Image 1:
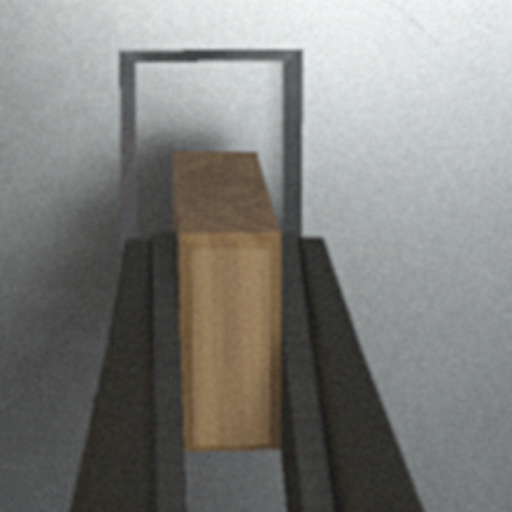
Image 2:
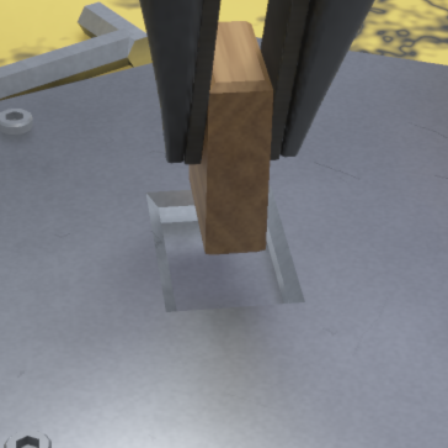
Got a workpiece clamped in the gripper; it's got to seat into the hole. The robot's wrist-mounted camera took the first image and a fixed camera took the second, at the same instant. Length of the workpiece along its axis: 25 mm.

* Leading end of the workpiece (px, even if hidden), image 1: (214, 239)
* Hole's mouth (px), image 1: (211, 188)
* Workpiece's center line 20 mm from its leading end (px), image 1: (227, 323)
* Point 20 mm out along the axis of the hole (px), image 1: (223, 259)
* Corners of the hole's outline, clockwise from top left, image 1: (135, 66), (286, 65), (286, 308), (137, 309)
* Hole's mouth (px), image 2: (221, 244)
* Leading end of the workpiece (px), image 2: (225, 218)
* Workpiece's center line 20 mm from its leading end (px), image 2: (230, 83)
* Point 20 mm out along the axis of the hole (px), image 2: (225, 114)
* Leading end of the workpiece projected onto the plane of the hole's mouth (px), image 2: (224, 258)
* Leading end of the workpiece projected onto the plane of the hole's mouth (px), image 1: (211, 218)
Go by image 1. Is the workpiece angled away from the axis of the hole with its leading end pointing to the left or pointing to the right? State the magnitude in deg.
0°
